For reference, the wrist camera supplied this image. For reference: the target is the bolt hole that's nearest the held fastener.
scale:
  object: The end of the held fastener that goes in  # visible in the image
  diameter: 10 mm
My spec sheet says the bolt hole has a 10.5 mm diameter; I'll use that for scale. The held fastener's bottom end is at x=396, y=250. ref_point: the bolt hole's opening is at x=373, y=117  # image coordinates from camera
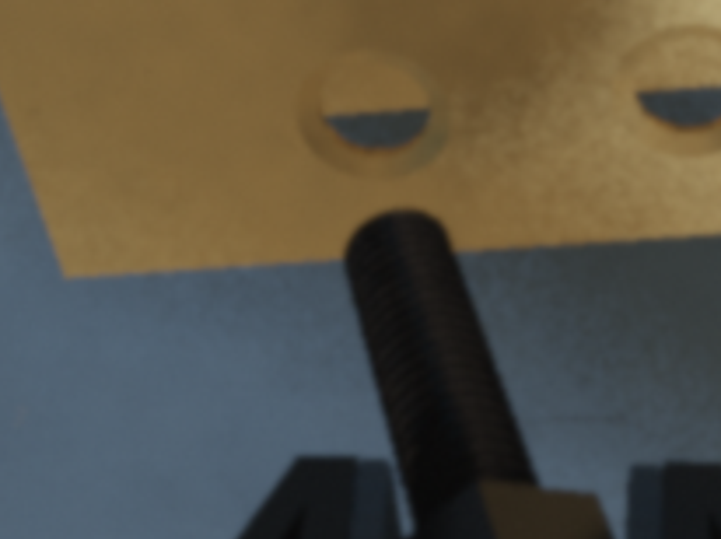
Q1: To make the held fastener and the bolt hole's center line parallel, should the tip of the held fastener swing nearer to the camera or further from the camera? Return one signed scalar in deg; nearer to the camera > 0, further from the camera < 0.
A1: +5

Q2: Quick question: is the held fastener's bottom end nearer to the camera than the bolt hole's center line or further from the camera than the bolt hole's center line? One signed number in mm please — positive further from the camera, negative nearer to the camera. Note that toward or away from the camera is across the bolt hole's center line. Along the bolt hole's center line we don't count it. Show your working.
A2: Tip at x=396, y=250, bolt hole at x=373, y=117
Gap along the axis ≈ 10.8 mm
Pushed straight in, it lands at x=409, y=178
Its miss has a component of 53.3 px further from the camera
Scale that way ≈ 8.63 px/mm
Offset = 53.3 / 8.63 = 6.2 mm
Answer: +6.2

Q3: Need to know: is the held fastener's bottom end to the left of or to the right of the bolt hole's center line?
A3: right

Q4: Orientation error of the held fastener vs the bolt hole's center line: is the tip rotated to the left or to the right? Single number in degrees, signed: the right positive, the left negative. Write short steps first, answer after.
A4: Tip at x=396, y=250
30 mm back along its center line: x=472, y=492
If it were straight, that would be at x=349, y=510
The difference has a component of 116.9 px to the right
At about 13.67 px/mm, that's 116.9 / 13.67 = 8.6 mm
Its back end leans asin(8.6 / 30) = 17° that way, so its tip points to the left
Answer: -17
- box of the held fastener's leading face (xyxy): [342, 206, 448, 293]
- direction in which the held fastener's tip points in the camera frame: [-0.27, -0.50, 0.82]
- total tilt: 17°
